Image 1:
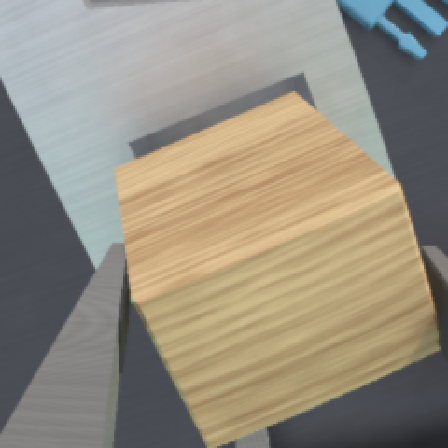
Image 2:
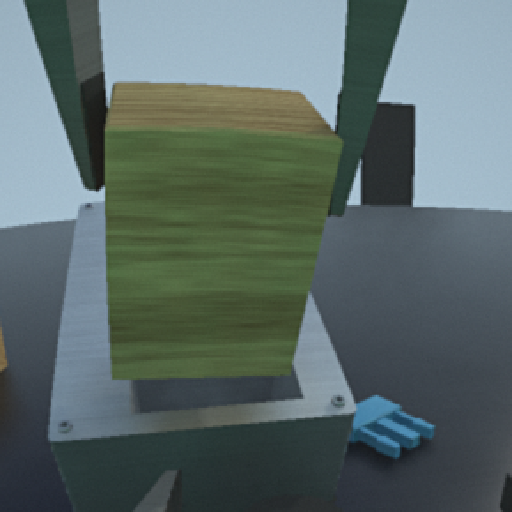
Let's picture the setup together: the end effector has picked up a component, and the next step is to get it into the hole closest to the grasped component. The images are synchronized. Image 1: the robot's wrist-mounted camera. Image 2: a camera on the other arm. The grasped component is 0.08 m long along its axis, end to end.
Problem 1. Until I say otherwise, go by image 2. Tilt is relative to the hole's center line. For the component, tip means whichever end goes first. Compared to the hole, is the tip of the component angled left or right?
Left.
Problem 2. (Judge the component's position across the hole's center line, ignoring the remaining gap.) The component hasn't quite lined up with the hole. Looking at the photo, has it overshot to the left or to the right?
It has overshot to the left.
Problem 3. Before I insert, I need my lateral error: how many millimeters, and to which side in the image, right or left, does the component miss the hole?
5.0 mm, left
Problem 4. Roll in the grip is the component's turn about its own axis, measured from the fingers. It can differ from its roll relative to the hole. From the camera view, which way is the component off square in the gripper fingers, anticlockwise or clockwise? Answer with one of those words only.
anticlockwise
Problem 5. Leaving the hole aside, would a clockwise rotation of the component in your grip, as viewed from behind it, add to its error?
No
